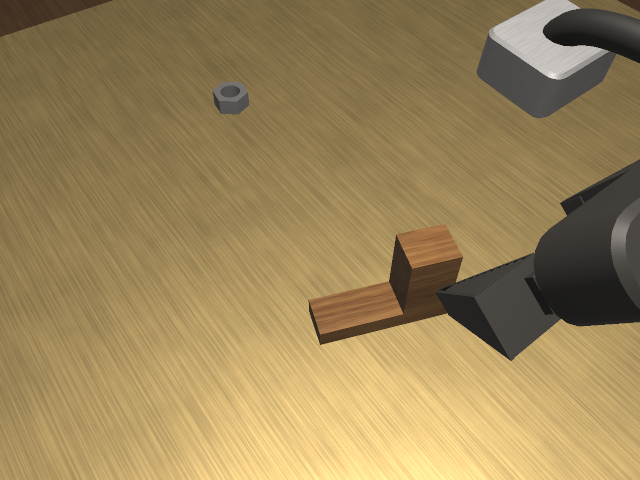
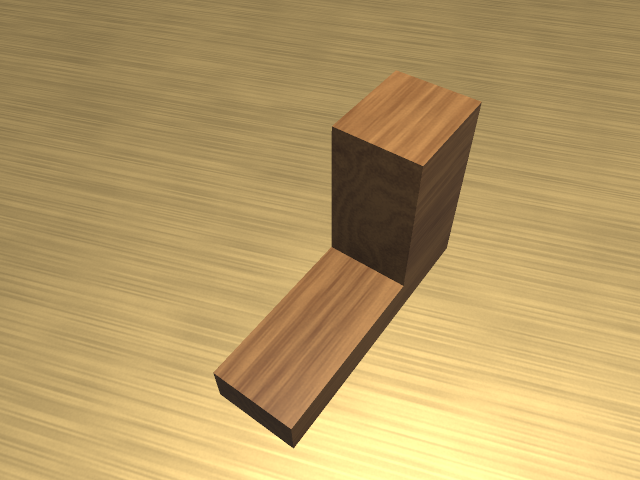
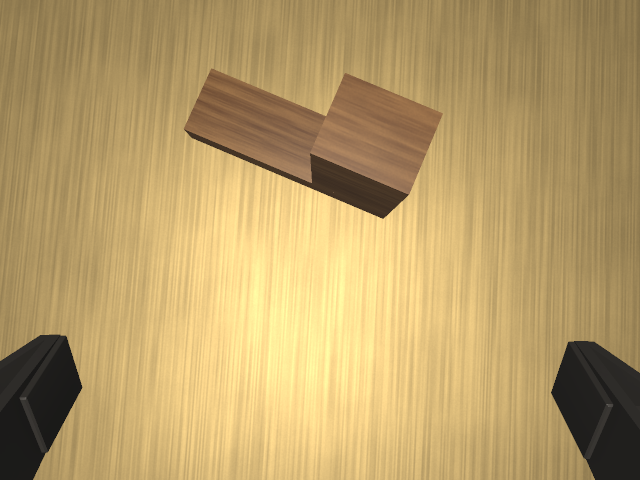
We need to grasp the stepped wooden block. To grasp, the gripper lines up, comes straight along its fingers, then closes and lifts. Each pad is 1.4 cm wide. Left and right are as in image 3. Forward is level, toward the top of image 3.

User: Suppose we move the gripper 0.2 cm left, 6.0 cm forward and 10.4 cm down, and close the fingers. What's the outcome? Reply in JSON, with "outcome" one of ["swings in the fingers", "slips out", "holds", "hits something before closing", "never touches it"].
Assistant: {"outcome": "slips out"}

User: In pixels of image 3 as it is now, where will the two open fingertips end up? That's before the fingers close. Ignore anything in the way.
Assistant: [195, 173] and [432, 176]

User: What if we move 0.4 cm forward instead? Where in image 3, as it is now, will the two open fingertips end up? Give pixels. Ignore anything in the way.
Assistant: [76, 340] and [557, 345]

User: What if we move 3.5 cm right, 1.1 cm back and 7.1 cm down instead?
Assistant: [277, 361] and [565, 364]

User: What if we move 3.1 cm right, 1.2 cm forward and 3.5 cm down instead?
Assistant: [249, 296] and [610, 301]

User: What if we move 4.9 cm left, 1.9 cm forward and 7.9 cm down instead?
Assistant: [44, 271] and [318, 275]
